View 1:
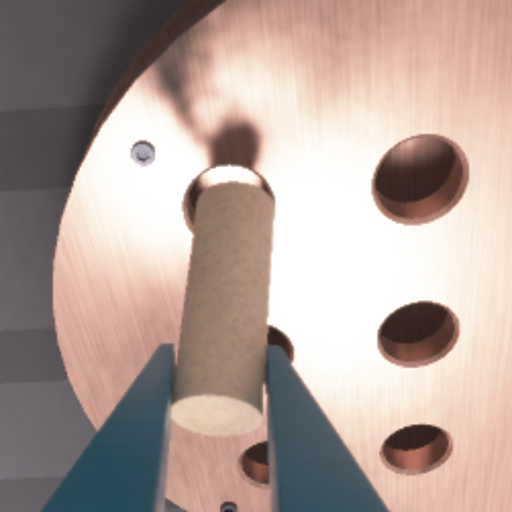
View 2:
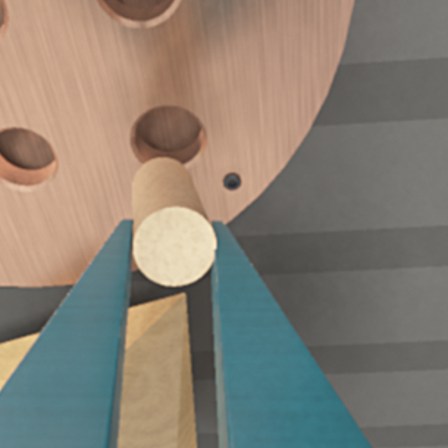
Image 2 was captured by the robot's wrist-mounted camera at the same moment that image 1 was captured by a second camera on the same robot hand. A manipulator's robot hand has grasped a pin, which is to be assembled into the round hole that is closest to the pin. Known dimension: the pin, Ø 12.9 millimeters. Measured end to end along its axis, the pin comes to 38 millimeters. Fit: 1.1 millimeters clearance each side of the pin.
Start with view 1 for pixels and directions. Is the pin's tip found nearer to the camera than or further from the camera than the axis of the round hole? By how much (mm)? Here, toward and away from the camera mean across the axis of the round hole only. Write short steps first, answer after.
View 1: leading end at (235, 209), round hole at (229, 208)
View 2: leading end at (162, 187), round hole at (168, 140)
Let g be the gap along the axis, d the offset away from view 1's camera, and s the offset to the right in view 1
s ≈ 1.1 mm
In view 1 it looks 0.1 mm out along the axis: 0.45 g + 0.89 d - 0.01 s = 0.1
In view 2 it looks 9.8 mm out along the axis: 0.52 g - 0.85 d + 0.04 s = 9.8
Solving: g = 10.4 mm, d = -5.1 mm
=> 5.1 mm nearer
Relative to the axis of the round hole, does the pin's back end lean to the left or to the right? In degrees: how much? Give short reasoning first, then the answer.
Leading end at (235, 209)
30 mm back along its center line: (220, 368)
If it were straight, that would be at (237, 314)
The difference has a component of 17.1 px to the left
At about 7.23 px/mm, that's 17.1 / 7.23 = 2.4 mm
Its back end leans asin(2.4 / 30) = 5° that way, so its leading end points to the right
=> 5° left
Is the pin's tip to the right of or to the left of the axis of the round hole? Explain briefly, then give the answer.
Leading end at (235, 209), round hole at (229, 208)
Gap along the axis ≈ 10.4 mm
Pushed straight in, it lands at (235, 181)
Its miss has a component of 6.5 px to the right
Scale that way ≈ 5.68 px/mm
Offset = 6.5 / 5.68 = 1.1 mm
=> Right
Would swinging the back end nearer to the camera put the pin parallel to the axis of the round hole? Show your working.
Leading end at (235, 209)
30 mm back along its center line: (220, 368)
If it were straight, that would be at (237, 314)
The difference has a component of 63.3 px further from the camera
At about 5.78 px/mm, that's 63.3 / 5.78 = 11.0 mm
Its back end leans asin(11.0 / 30) = 22° that way, so its leading end points nearer to the camera
=> Yes
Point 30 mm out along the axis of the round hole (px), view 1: (228, 302)
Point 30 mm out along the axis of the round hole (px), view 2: (166, 227)
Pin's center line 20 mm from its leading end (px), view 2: (168, 214)
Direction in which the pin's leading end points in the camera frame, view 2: [-0.08, -0.36, 0.93]
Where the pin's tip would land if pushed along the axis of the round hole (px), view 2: (163, 160)
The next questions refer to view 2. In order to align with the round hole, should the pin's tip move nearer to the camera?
Yes
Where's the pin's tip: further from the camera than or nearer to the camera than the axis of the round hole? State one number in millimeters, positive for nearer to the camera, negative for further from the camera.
-5.2
